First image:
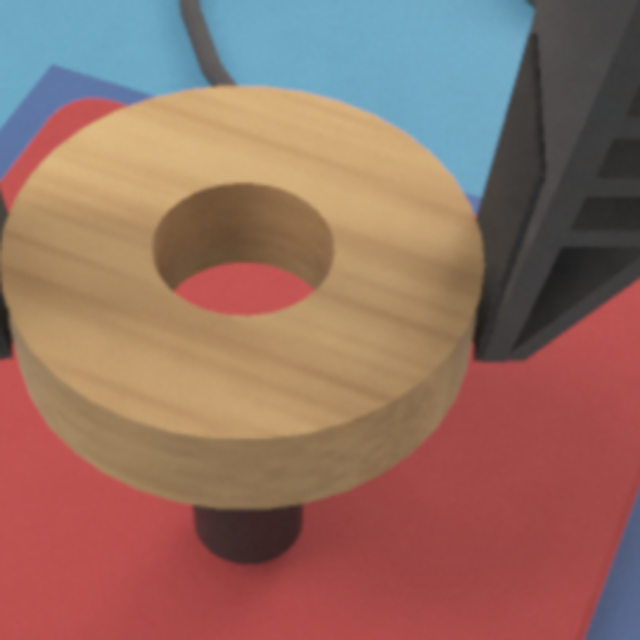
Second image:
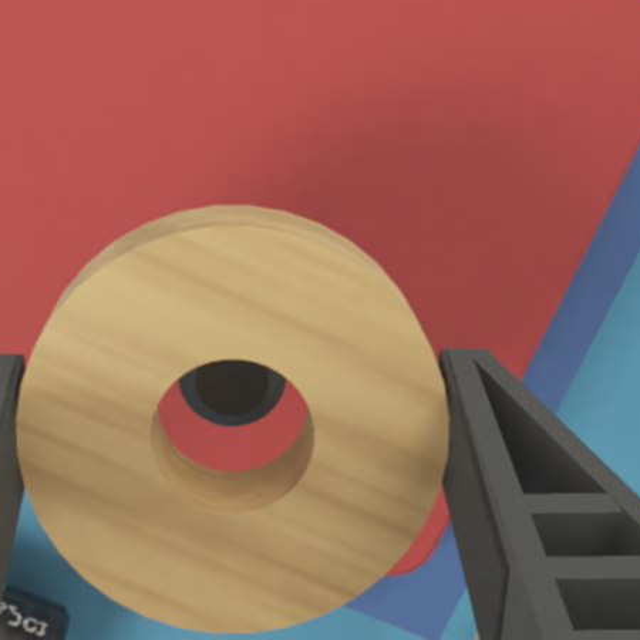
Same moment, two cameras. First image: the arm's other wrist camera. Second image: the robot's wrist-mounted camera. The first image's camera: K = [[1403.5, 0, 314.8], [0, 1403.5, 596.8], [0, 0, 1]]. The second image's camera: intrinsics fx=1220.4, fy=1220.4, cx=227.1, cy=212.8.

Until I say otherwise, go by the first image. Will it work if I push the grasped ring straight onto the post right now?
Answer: Yes. It's lined up and straight, so push it straight on.
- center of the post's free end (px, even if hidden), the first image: [245, 377]
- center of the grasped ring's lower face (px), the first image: [244, 325]
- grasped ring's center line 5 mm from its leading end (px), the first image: [244, 286]
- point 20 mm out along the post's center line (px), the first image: [242, 216]
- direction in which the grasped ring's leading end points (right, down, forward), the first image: [-0.03, 0.52, 0.86]
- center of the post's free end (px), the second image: [232, 381]
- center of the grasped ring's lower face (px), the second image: [232, 400]
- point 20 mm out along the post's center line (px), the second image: [232, 457]
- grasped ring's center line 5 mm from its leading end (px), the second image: [232, 418]
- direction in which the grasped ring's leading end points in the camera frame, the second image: [0.00, -0.21, 0.98]
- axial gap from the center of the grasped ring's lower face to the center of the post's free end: 0.66 cm
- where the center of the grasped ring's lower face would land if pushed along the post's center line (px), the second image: [232, 377]
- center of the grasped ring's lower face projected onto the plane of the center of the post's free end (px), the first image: [245, 374]
